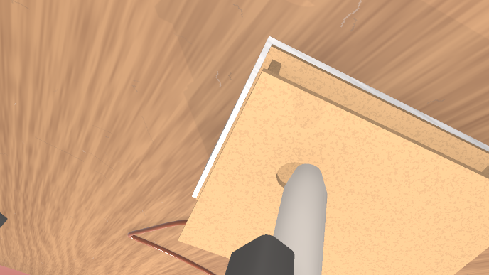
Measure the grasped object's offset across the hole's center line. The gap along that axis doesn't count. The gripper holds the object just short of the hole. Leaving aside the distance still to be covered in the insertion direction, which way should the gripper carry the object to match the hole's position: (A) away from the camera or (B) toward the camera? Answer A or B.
A
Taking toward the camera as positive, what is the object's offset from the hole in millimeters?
6.0 mm
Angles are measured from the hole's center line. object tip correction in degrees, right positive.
-6
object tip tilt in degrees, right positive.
6
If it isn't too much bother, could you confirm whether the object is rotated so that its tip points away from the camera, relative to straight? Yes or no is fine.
No
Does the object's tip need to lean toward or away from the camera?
It needs to lean away from the camera.
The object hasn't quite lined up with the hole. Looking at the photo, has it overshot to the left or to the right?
It has overshot to the right.
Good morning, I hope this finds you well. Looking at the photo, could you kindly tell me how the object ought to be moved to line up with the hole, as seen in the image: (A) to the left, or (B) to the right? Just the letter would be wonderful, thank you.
A
